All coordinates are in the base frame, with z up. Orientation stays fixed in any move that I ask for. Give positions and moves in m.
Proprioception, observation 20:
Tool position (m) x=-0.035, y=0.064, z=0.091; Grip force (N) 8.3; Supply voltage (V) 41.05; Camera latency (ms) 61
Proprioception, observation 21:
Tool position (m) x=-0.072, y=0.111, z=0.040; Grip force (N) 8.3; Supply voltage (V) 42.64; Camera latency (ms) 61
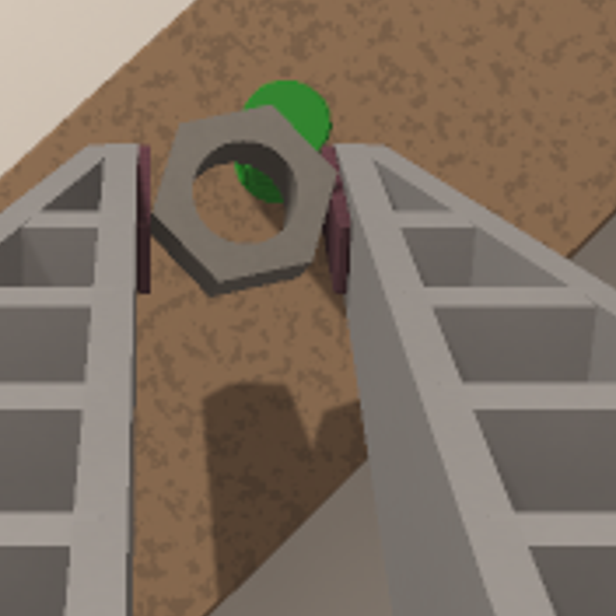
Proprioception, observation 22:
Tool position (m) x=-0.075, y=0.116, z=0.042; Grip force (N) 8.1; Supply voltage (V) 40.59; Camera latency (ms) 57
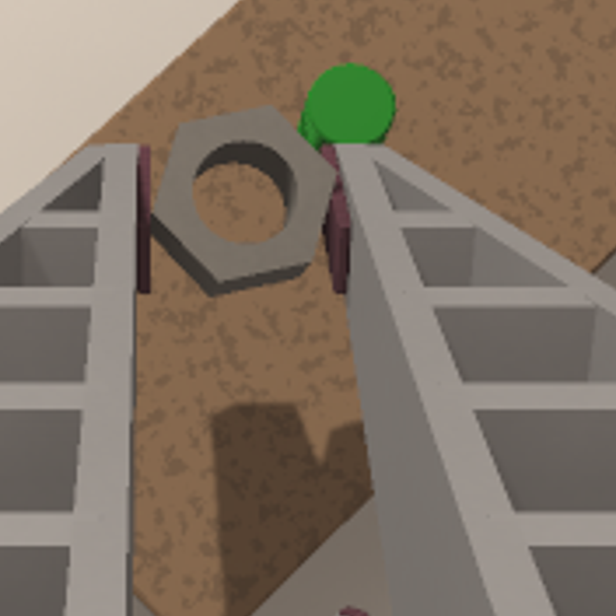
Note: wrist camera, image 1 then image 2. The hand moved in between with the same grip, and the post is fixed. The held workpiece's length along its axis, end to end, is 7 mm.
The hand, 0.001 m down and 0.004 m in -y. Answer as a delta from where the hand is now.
x=0.000, y=-0.004, z=-0.001
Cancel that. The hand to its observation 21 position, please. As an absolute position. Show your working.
Now at x=-0.075, y=0.116, z=0.042
Move by x=0.003, y=-0.005, z=-0.002
x: -0.075 + 0.003 = -0.072
y: 0.116 - 0.005 = 0.111
z: 0.042 - 0.002 = 0.040
Final answer: x=-0.072, y=0.111, z=0.040
